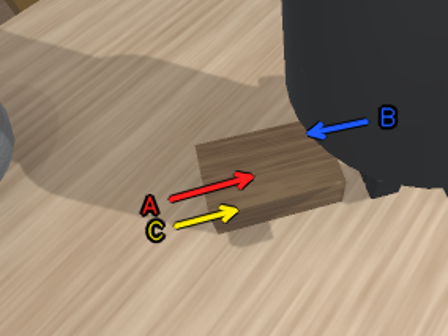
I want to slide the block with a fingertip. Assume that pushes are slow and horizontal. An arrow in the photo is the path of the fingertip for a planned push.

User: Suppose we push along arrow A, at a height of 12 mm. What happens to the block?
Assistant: It slides along with almost no turn.
